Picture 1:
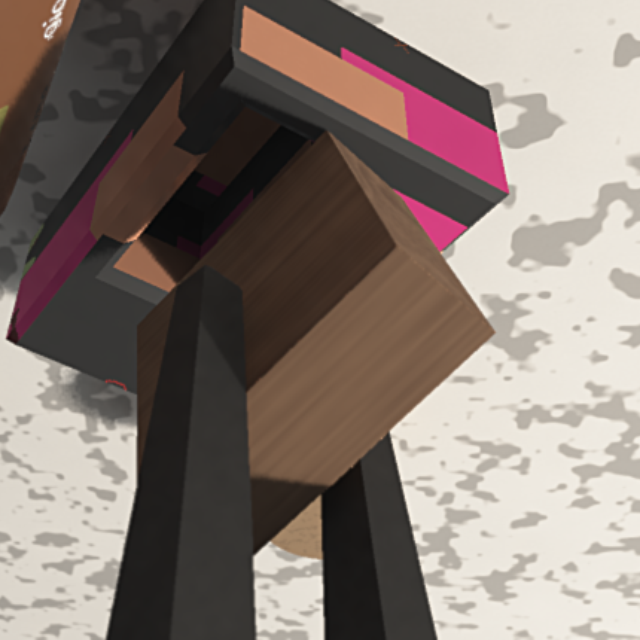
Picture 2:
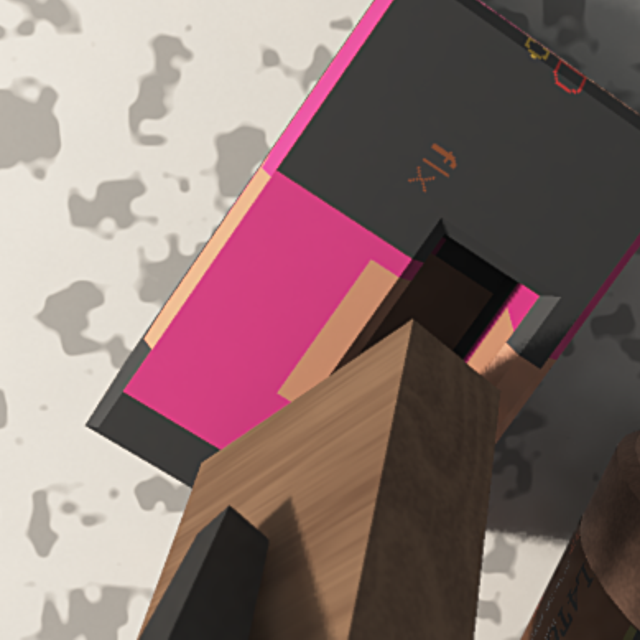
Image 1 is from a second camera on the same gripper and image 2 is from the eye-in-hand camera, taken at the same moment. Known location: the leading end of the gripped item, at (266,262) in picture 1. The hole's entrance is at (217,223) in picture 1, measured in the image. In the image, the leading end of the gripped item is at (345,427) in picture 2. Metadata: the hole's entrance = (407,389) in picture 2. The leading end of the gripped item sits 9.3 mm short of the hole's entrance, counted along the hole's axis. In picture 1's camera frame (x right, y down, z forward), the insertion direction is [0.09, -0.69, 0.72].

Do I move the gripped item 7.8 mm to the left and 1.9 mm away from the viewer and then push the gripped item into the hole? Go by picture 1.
Not yet. Swing the gripped item's tail end 7° to the left and 24° away from the viewer, pivoting on its leading end. Turn it 12° anticlockwise, as seen from its tail end. Then make that move, and guide it straight in.
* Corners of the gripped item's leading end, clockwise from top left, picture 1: (326,129), (401,197), (212,384), (136,325)
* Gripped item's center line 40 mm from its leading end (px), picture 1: (308,403)
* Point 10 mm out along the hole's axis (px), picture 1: (213,271)
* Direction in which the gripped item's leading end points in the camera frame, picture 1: [-0.04, -0.33, 0.94]
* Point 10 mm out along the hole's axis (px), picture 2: (407,419)
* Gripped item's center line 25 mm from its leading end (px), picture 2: (303,597)
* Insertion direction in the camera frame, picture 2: [-0.10, -0.18, 0.98]
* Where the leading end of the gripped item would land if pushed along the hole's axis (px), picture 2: (348,399)
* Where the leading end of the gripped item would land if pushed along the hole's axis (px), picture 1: (268,217)

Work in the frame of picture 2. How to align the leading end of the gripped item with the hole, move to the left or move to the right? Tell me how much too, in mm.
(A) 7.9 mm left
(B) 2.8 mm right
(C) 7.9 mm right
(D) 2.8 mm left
C

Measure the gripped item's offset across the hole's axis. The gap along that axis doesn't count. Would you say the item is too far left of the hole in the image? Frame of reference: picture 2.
Yes

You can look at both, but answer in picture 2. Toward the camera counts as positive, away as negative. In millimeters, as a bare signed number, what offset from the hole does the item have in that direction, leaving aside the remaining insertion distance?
-1.6
